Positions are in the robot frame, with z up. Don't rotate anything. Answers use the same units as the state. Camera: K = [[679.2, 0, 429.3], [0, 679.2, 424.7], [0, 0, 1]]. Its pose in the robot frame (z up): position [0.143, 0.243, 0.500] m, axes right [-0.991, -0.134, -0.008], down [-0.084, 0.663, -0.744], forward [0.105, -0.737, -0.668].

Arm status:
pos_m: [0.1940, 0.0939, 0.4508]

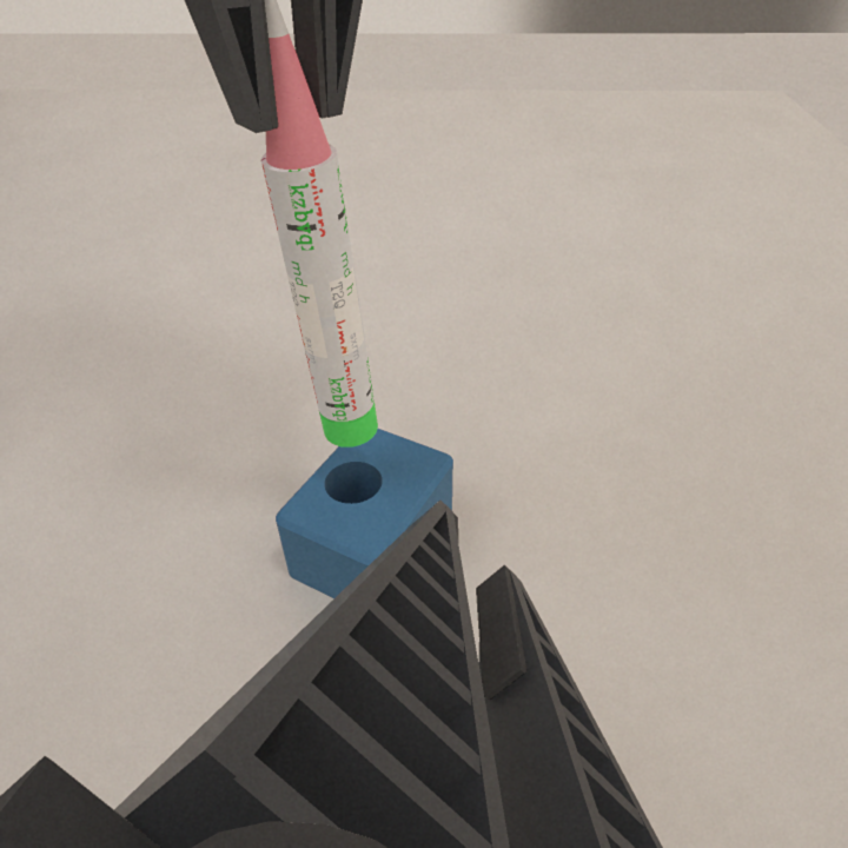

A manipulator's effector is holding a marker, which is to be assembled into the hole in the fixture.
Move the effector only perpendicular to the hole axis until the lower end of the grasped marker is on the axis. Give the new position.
[0.1943, 0.0974, 0.4508]
